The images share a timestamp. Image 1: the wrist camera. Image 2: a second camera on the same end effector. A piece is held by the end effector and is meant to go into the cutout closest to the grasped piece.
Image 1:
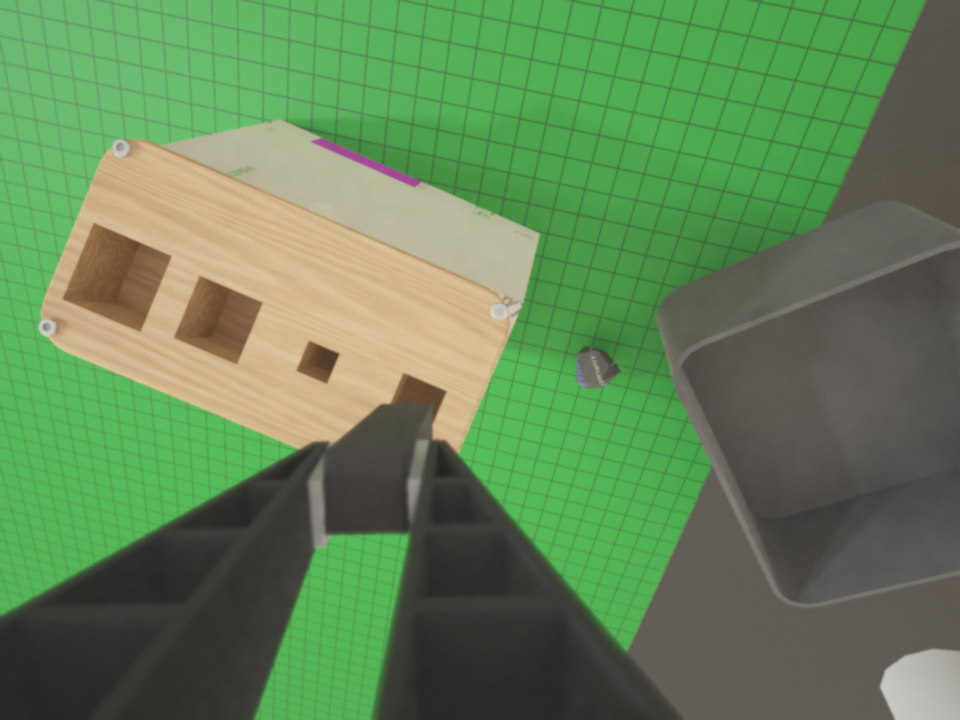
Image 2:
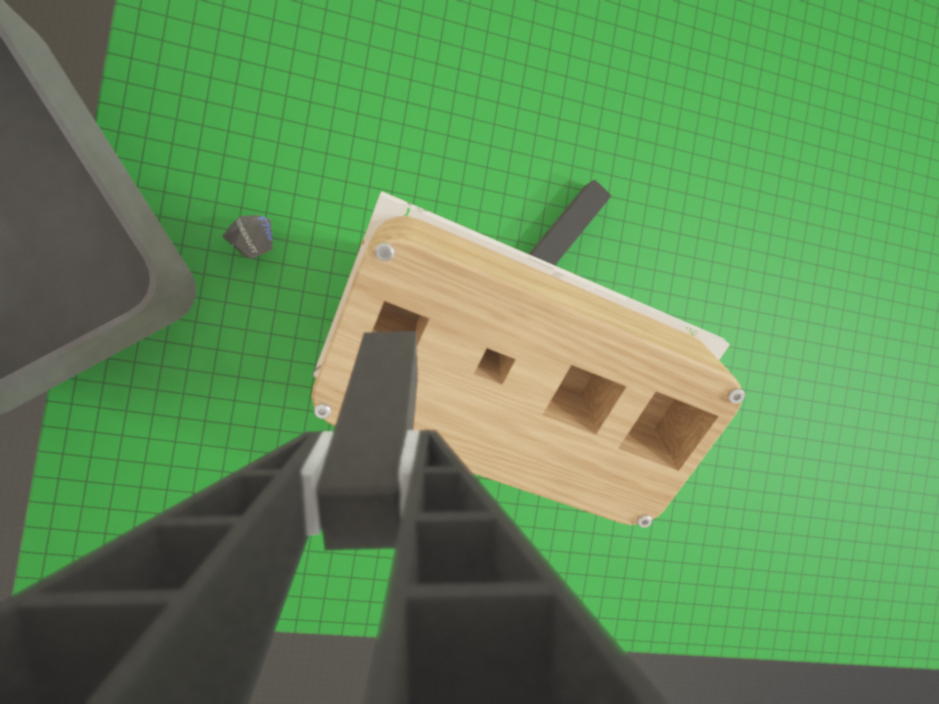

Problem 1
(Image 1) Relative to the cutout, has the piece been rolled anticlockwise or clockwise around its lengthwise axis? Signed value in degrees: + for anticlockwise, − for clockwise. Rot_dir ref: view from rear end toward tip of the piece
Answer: +24

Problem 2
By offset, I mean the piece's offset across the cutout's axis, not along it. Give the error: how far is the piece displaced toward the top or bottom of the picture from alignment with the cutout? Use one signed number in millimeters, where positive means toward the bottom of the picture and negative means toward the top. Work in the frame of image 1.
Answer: +4 mm

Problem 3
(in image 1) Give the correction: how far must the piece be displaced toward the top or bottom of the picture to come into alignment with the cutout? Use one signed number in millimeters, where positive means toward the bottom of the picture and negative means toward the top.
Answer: -4 mm

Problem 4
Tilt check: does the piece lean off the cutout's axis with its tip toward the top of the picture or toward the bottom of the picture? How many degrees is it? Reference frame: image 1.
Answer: 0°

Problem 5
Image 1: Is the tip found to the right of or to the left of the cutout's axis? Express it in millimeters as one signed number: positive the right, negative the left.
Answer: 0
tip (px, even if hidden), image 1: (407, 428)
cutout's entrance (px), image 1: (416, 403)
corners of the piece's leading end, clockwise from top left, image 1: (384, 406), (429, 405), (430, 450), (385, 450)
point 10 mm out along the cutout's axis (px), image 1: (413, 407)
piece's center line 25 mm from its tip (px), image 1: (395, 446)
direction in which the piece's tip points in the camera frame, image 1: [-0.02, -0.05, 1.00]
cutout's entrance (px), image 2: (398, 329)
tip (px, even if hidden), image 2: (391, 353)
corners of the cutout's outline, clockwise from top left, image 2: (384, 300), (429, 318), (412, 358), (367, 341)
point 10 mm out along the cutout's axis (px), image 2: (395, 343)
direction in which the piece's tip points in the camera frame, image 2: [-0.04, -0.43, 0.90]
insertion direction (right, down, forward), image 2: [-0.03, -0.44, 0.90]
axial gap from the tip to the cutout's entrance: 24 mm
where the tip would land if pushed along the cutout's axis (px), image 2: (399, 318)
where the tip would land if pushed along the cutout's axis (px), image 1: (415, 415)
